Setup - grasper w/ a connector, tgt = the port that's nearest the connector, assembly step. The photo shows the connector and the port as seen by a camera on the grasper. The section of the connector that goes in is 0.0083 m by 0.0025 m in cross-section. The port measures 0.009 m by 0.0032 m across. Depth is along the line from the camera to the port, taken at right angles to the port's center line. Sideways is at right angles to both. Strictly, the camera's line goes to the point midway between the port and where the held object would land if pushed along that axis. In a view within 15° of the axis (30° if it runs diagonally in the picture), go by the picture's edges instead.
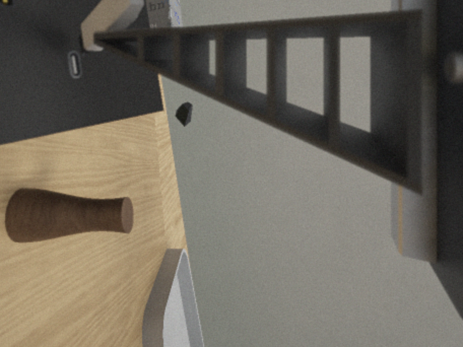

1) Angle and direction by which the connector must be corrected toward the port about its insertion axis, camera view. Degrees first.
7° counterclockwise

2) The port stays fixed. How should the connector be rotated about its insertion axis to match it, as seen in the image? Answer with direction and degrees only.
counterclockwise 7 degrees

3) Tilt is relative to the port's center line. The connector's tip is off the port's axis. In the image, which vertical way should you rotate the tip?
Up

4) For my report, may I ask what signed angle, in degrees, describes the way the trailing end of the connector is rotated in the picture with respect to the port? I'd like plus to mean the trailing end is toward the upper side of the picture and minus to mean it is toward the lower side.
+11°

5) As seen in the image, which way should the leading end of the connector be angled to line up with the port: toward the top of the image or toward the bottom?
top

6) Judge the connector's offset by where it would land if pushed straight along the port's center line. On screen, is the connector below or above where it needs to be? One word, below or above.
above

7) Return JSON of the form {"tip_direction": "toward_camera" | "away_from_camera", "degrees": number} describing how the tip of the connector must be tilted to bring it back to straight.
{"tip_direction": "away_from_camera", "degrees": 15}

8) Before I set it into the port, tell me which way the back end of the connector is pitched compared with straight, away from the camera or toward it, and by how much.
Away from the camera by 15°

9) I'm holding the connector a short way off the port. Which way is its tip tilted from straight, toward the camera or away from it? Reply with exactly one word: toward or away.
toward

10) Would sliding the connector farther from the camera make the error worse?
Yes
